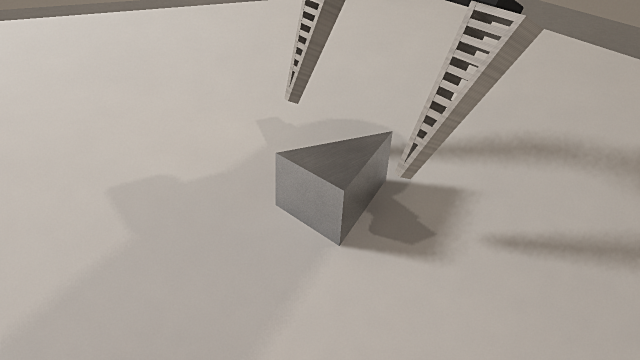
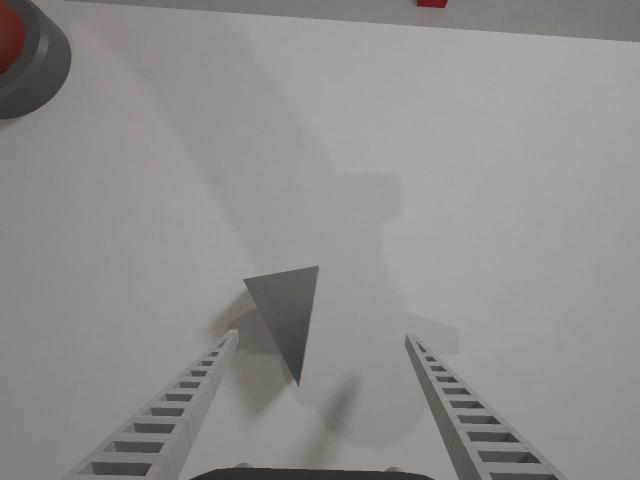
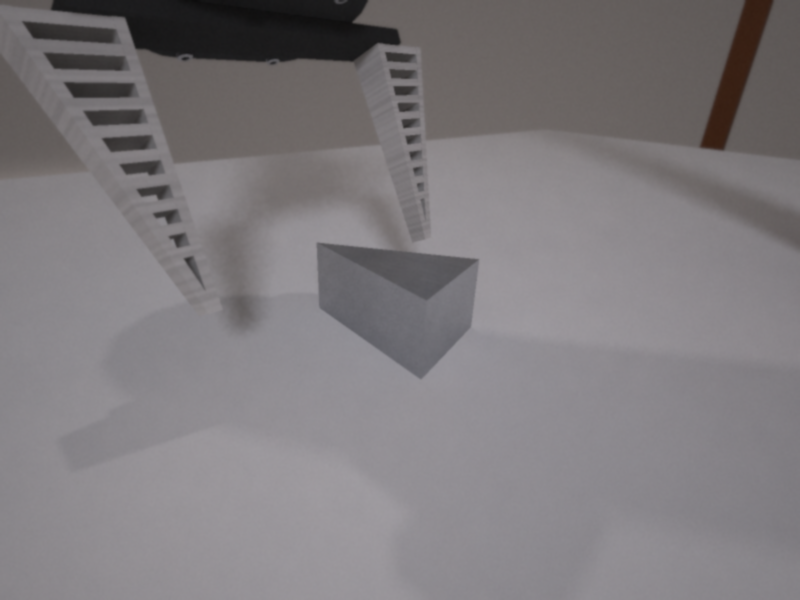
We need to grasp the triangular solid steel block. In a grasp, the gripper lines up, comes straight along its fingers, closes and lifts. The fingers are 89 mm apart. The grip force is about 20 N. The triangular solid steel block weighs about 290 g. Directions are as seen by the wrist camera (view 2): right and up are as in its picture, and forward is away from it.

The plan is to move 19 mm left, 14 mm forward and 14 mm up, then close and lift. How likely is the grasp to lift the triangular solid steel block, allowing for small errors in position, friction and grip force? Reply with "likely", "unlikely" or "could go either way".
likely
